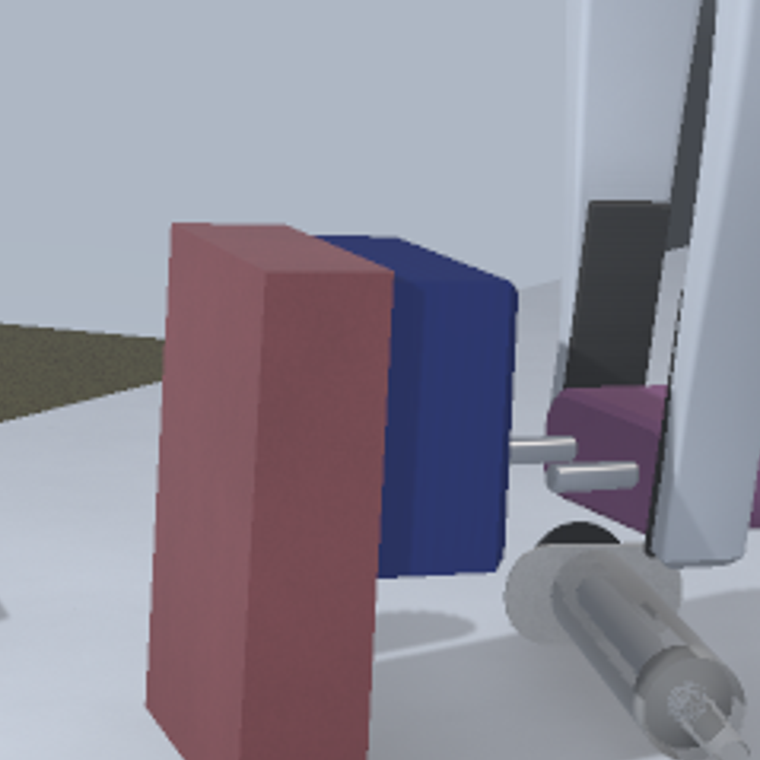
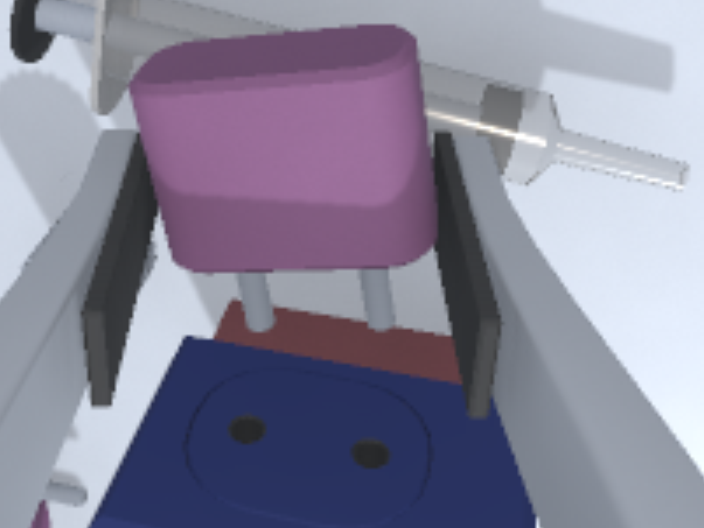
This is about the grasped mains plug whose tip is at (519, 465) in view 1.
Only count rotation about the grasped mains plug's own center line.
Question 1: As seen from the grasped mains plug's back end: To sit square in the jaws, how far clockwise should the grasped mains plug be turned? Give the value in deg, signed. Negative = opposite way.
-10.7
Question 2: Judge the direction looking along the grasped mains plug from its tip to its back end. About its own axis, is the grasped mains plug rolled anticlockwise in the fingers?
yes
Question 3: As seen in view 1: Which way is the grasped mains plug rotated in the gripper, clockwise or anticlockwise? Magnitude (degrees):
10.7 deg anticlockwise
